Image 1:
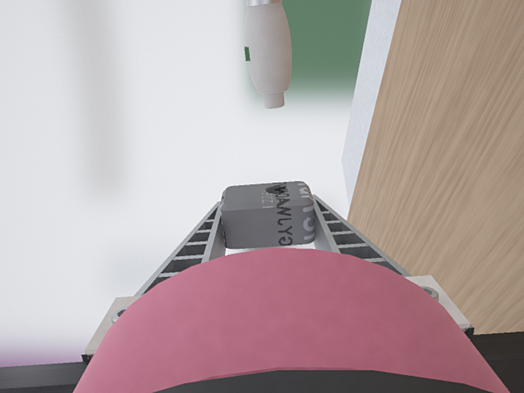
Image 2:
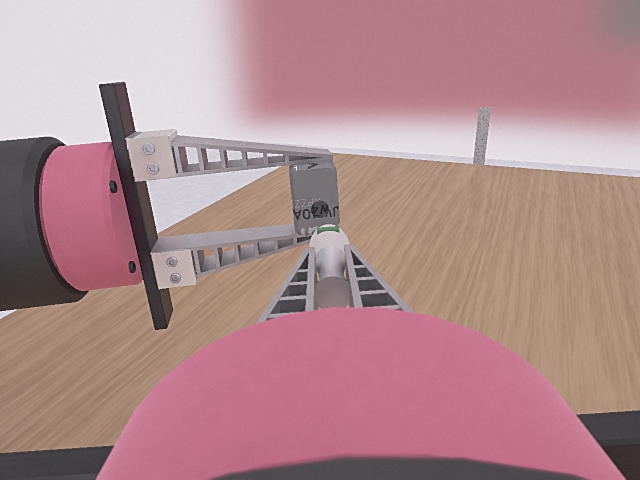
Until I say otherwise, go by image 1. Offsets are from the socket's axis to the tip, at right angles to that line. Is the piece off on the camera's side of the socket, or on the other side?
the other side

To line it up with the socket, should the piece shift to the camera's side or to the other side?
the camera's side

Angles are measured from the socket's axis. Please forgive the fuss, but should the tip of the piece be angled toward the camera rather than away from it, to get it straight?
Yes

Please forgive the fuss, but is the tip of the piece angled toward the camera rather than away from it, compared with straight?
No

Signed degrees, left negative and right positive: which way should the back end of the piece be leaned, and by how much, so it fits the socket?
+2°

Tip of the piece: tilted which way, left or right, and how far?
2° to the right

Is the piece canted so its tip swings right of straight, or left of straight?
Right

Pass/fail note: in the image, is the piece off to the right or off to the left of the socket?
Off to the right

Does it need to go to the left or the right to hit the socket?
left

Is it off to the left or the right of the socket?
right
